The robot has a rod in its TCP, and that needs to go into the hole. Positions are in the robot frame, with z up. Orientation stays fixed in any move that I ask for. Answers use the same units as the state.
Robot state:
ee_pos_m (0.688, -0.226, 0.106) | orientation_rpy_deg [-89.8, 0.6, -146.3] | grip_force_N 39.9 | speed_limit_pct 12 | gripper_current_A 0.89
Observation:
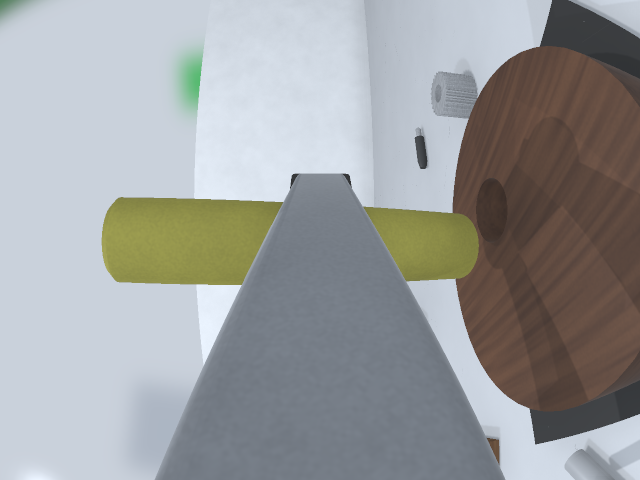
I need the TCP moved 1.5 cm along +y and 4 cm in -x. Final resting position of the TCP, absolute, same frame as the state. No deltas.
(0.648, -0.211, 0.106)

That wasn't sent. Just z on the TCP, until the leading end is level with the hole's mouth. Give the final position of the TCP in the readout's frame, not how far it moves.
(0.688, -0.226, 0.091)
